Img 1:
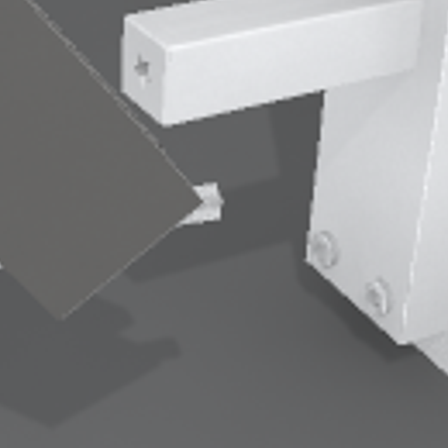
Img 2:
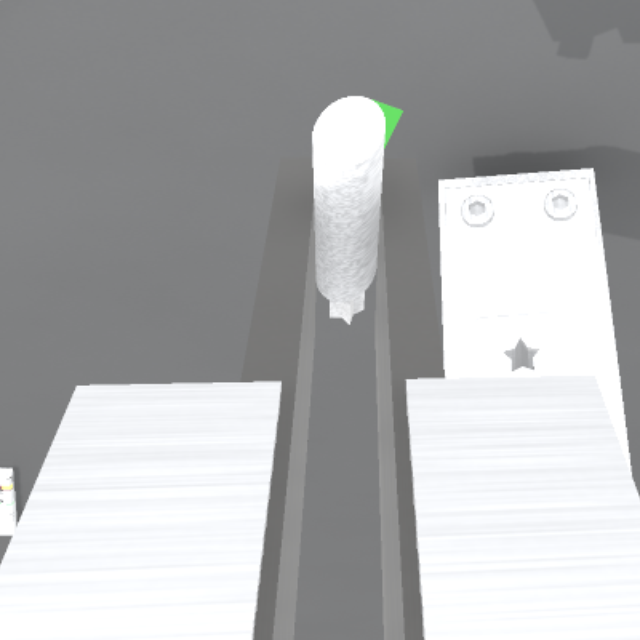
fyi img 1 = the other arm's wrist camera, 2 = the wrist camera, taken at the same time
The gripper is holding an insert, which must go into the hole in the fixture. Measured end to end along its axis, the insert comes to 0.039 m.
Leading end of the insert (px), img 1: (216, 200)
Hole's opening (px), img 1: (142, 71)
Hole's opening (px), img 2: (521, 356)
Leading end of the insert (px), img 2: (345, 309)
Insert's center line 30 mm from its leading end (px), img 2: (348, 180)
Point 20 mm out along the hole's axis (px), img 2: (516, 281)
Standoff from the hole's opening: 0.002 m
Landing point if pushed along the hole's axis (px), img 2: (347, 315)
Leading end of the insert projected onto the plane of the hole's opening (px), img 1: (229, 197)
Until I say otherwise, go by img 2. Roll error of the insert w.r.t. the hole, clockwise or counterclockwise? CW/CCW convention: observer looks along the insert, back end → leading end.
Clockwise
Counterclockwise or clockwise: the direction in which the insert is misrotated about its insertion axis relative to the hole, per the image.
clockwise
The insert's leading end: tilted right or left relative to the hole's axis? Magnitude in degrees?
Left, 9°
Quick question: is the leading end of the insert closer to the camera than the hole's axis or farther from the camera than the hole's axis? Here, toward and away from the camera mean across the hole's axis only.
Farther
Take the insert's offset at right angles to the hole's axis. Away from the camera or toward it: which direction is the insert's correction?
Toward the camera.
